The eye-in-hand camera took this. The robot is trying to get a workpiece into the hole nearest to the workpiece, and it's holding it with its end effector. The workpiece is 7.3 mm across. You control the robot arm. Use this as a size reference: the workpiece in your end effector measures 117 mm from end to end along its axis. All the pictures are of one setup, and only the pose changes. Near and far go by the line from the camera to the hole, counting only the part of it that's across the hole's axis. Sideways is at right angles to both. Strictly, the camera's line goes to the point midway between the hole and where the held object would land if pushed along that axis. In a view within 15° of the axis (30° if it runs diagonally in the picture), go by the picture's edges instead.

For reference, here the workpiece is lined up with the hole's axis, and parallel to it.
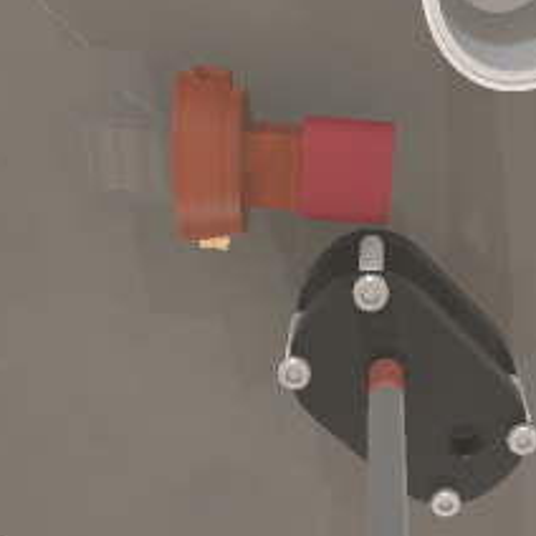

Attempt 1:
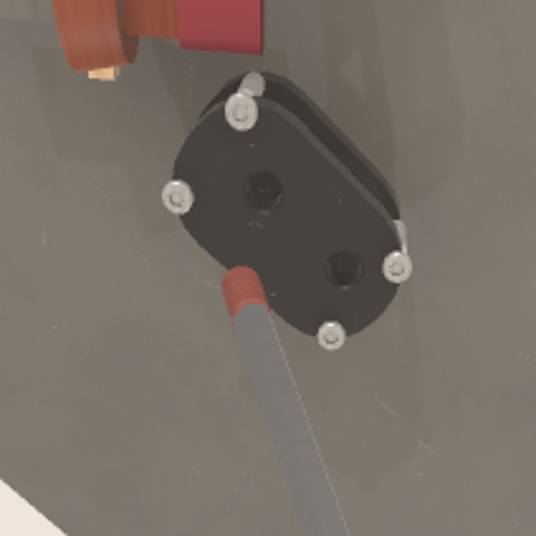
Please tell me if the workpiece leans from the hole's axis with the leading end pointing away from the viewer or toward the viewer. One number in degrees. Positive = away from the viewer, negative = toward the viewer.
-7
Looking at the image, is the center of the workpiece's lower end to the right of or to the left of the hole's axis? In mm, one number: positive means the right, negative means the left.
1
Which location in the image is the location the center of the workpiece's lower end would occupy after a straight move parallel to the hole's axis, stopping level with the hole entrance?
(263, 199)

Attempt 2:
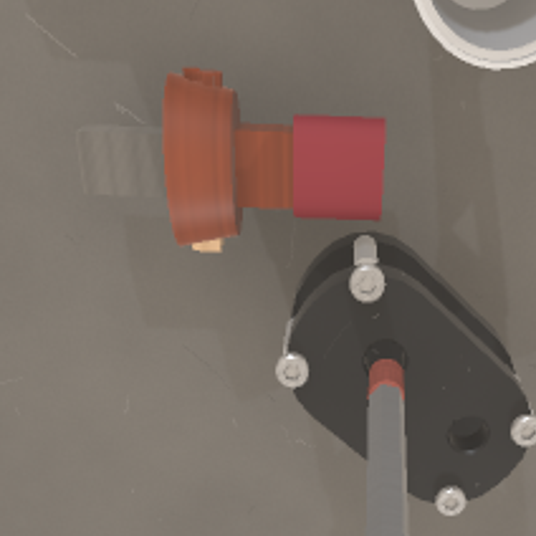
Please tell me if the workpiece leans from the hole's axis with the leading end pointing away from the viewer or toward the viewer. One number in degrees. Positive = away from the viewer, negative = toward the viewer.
-4
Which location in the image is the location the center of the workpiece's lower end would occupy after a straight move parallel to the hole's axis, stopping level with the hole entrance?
(385, 371)

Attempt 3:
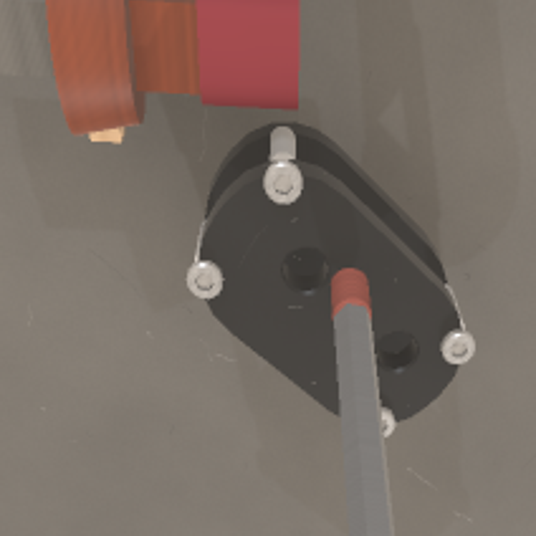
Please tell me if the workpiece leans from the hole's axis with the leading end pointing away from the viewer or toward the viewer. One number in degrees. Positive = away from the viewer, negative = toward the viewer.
-11
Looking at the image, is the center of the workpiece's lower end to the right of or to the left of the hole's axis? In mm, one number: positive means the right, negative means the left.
8
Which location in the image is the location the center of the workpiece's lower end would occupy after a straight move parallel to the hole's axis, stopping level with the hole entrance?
(348, 277)

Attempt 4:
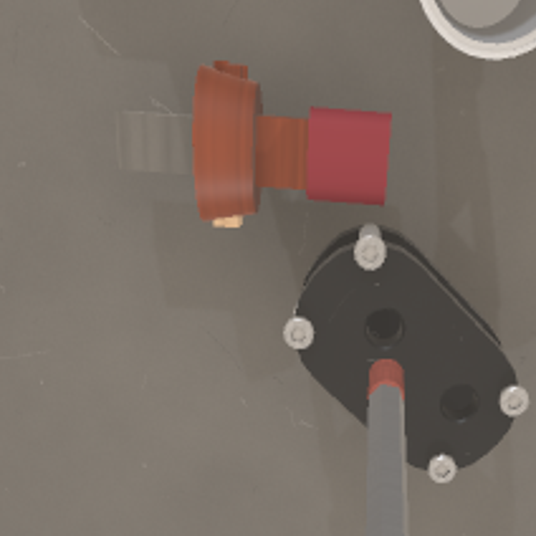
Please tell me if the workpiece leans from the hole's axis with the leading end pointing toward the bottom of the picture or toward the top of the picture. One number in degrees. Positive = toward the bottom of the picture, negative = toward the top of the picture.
-11
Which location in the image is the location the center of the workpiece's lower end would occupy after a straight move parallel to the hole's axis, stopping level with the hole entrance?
(384, 346)

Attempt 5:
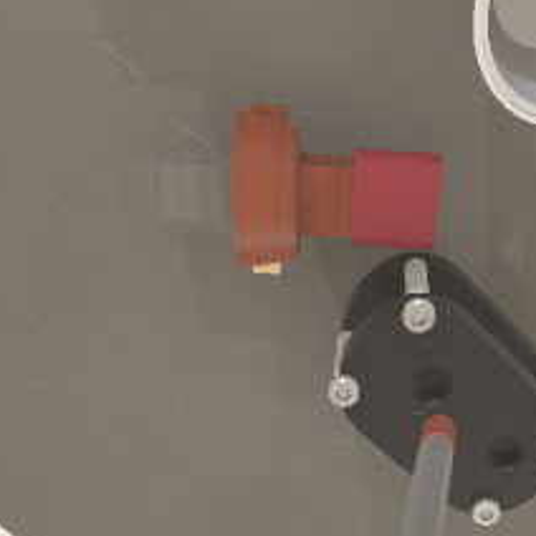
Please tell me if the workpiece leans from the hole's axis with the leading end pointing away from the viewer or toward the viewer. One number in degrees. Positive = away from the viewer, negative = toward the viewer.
9
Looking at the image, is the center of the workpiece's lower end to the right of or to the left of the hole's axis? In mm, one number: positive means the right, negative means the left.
1
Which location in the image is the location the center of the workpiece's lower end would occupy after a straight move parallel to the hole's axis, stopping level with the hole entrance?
(437, 406)

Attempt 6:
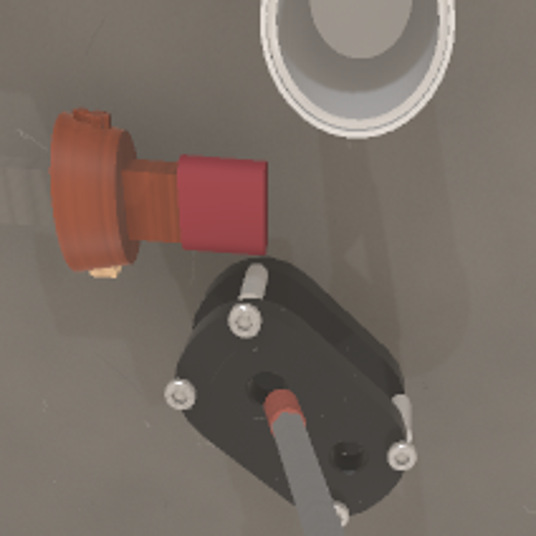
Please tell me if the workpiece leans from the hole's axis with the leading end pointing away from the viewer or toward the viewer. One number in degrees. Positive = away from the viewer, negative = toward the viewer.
7
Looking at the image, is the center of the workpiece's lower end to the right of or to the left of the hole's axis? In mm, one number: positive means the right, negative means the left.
3
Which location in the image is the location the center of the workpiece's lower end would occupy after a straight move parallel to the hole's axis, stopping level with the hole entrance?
(284, 377)

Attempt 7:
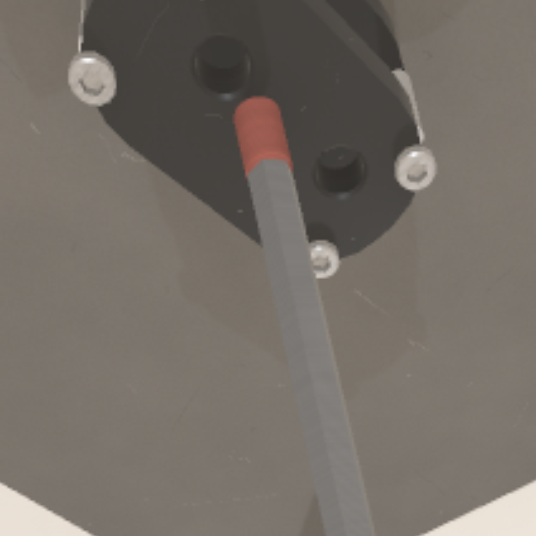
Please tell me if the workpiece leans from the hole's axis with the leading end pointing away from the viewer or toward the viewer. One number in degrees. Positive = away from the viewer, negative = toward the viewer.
-17
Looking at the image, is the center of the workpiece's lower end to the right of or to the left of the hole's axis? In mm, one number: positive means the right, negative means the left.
5
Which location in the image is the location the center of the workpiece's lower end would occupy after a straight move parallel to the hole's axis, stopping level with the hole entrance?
(255, 102)
